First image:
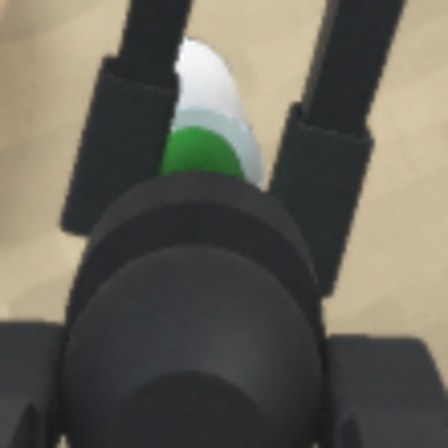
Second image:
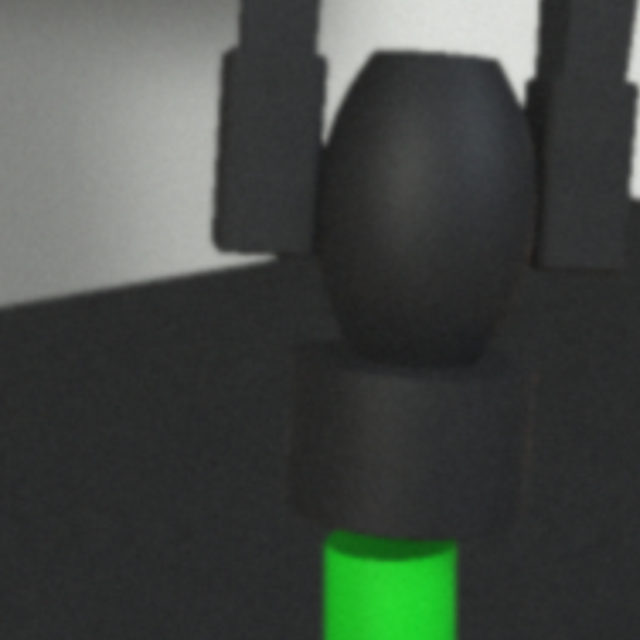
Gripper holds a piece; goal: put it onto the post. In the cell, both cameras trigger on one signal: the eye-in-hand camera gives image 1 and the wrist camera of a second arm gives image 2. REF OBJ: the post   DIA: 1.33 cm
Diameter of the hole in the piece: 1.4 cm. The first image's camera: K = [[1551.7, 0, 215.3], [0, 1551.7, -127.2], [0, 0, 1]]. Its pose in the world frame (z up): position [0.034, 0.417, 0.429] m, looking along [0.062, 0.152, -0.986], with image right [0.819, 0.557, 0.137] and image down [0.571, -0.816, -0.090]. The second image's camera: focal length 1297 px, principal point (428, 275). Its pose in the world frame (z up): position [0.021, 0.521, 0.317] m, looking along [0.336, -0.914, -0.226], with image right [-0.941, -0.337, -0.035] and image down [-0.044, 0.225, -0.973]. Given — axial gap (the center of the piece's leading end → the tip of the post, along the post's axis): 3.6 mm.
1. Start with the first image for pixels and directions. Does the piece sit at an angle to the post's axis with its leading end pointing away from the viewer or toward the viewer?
away

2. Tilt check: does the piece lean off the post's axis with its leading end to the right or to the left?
right

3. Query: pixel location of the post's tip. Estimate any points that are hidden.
(209, 269)

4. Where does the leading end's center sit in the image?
(196, 287)

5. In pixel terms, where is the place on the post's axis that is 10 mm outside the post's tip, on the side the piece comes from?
(214, 297)

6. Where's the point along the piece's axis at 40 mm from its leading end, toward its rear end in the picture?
(190, 426)

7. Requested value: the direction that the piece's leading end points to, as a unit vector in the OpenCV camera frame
[0.00, -0.01, 1.00]

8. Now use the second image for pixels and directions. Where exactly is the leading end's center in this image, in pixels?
(403, 504)

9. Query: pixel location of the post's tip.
(390, 541)

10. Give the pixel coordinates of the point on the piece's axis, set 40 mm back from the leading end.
(431, 115)

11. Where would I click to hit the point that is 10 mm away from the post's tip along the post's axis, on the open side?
(391, 445)

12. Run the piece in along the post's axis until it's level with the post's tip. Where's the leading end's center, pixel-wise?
(403, 538)

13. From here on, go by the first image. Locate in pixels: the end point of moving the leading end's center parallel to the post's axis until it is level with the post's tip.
(194, 277)

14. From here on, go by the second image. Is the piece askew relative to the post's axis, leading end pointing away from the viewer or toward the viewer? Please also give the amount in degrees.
away, 1 deg
